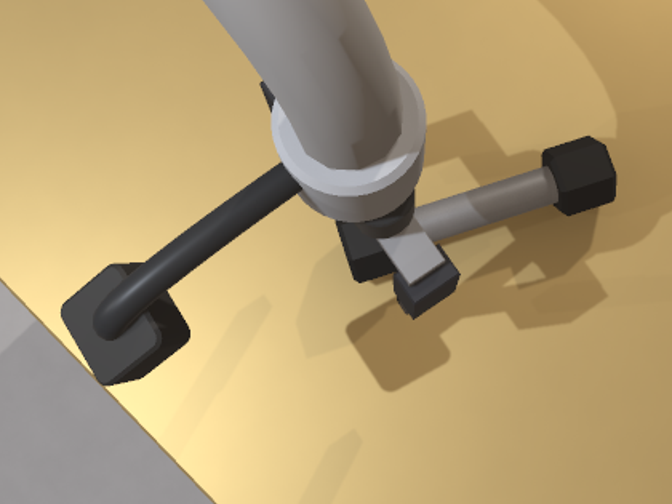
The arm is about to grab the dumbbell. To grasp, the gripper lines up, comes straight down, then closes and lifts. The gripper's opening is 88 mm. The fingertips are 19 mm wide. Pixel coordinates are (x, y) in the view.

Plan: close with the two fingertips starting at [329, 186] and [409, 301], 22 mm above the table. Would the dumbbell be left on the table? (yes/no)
yes
